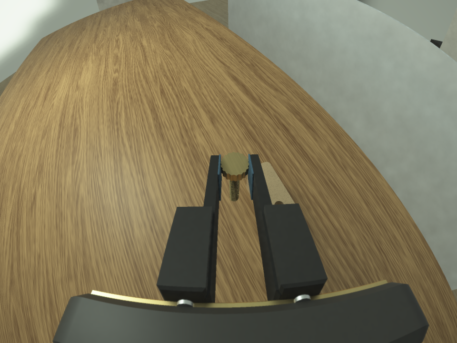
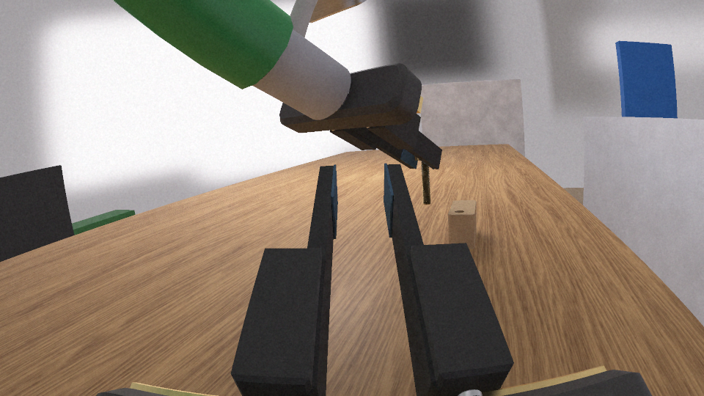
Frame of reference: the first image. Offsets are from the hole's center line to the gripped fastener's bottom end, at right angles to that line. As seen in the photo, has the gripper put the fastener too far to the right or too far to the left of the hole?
It has put it too far to the left.
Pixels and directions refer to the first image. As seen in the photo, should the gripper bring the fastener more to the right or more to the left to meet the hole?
It should bring it more to the right.
